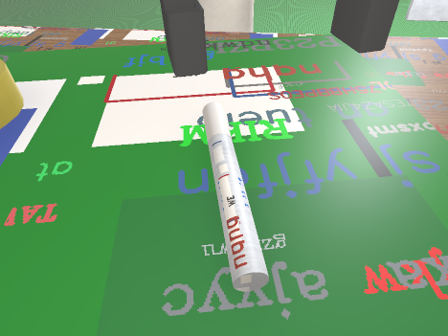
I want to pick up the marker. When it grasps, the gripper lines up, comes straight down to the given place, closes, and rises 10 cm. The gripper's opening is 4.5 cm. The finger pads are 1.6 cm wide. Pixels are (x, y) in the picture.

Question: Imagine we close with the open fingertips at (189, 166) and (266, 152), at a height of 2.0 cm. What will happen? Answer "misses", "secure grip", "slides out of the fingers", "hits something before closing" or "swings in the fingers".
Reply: misses
